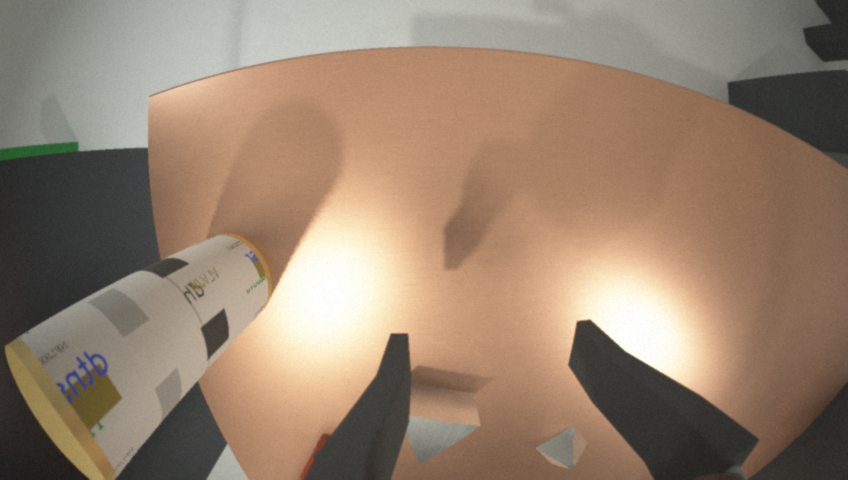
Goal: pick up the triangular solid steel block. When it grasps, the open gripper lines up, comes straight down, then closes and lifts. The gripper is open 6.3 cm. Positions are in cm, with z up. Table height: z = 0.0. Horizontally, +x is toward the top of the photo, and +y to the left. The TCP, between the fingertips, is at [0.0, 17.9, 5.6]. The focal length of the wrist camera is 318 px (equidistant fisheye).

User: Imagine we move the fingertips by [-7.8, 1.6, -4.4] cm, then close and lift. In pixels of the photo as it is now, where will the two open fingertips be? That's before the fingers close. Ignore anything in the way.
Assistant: [389, 416] and [492, 411]

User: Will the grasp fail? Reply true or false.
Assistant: false

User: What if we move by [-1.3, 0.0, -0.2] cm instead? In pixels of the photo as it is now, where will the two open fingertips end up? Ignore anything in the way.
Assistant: [411, 380] and [563, 367]

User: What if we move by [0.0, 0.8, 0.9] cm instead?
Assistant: [386, 371] and [563, 359]

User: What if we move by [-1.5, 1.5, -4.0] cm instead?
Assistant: [383, 334] and [507, 329]

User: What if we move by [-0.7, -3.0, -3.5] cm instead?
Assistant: [476, 325] and [593, 314]
